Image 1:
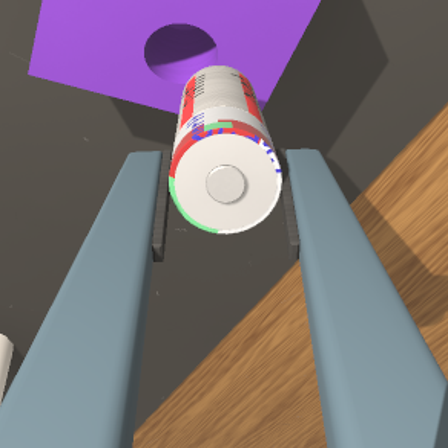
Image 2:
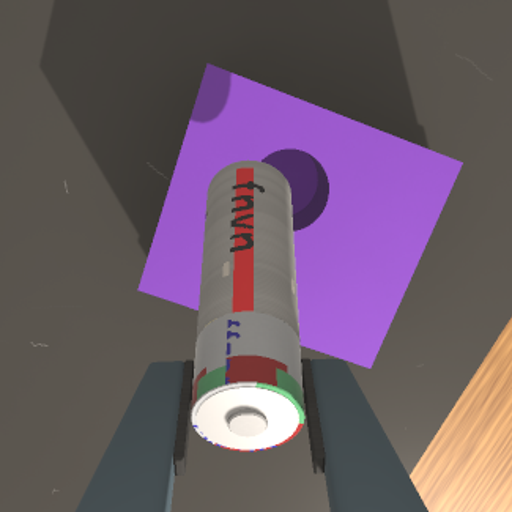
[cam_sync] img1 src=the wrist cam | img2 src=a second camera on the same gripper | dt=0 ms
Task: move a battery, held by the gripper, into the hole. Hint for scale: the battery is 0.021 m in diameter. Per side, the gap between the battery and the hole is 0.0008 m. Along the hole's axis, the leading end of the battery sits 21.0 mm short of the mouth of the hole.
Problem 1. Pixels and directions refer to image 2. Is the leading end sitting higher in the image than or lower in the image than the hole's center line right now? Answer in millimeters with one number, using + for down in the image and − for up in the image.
-1.0

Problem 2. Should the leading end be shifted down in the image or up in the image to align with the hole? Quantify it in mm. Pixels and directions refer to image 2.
down, 1.0 mm

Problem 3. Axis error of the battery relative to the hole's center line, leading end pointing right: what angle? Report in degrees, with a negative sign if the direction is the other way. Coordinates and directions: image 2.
1

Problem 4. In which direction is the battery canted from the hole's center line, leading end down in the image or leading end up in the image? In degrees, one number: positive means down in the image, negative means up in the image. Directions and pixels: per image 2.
-28

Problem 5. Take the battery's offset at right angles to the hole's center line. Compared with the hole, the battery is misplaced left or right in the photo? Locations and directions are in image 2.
Left

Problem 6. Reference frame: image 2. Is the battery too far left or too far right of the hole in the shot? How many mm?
Left, 11.4 mm
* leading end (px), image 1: [218, 101]
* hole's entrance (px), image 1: [181, 54]
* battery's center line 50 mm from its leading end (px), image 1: [223, 152]
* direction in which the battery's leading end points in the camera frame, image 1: [-0.03, -0.31, 0.95]
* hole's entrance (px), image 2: [288, 191]
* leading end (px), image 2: [249, 196]
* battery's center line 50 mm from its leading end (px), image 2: [248, 341]
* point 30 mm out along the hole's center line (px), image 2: [297, 205]
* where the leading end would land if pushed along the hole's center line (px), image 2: [248, 187]
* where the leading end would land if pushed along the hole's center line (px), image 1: [218, 57]

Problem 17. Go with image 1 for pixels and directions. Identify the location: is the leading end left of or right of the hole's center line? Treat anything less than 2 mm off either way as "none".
right

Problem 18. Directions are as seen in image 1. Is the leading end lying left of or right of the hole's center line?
right

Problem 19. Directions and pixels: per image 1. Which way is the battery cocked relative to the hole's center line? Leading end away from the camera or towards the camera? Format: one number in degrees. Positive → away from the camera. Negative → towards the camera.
28
